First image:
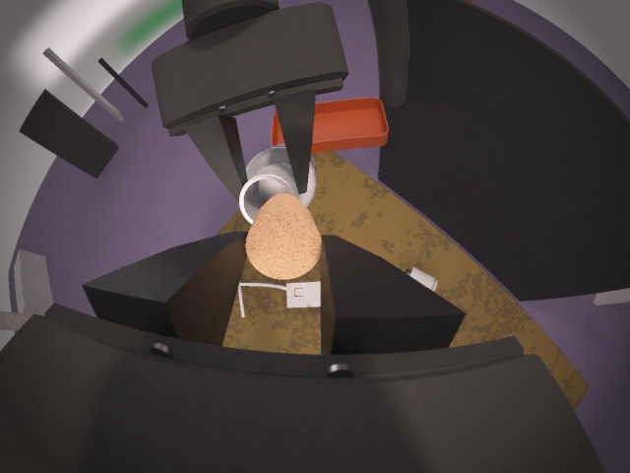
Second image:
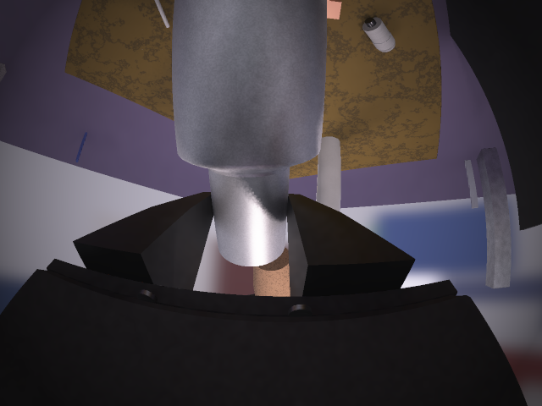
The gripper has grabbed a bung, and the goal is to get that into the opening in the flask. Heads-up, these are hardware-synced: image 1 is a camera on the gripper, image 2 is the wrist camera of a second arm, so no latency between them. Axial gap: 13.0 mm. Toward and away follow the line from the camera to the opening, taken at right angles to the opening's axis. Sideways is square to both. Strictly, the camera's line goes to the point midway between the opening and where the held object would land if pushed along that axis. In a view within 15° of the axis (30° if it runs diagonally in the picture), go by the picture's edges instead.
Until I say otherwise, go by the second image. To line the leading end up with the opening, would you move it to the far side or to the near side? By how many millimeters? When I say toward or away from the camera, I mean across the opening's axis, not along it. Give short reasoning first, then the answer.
The second image: leading end at [272, 257], opening at [251, 243]
The first image: leading end at [283, 212], opening at [266, 203]
Let g be the gap along the axis, d the offset away from the second image's camera, and s the offset to the right in the second image
s ≈ 11.7 mm
In the second image it looks 8.5 mm out along the axis: 0.78 g - 0.63 d + 0.04 s = 8.5
In the first image it looks -0.8 mm out along the axis: 0.34 g + 0.69 d - 0.64 s = -0.8
Solving: g = 13.0 mm, d = 3.3 mm
So: 3.3 mm to the near side
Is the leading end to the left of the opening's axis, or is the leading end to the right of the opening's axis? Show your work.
Leading end at [272, 257], opening at [251, 243]
Gap along the axis ≈ 13.0 mm
Pushed straight in, it lands at [272, 239]
Its miss has a component of 21.3 px right
Scale that way ≈ 1.82 px/mm
Offset = 21.3 / 1.82 = 11.7 mm
So: Right
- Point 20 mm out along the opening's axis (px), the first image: [260, 213]
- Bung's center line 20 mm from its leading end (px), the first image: [283, 225]
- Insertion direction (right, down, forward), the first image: [0.00, -0.41, 0.91]
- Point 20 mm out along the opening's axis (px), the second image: [252, 269]
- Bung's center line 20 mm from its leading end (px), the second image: [274, 278]
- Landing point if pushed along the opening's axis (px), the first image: [286, 205]
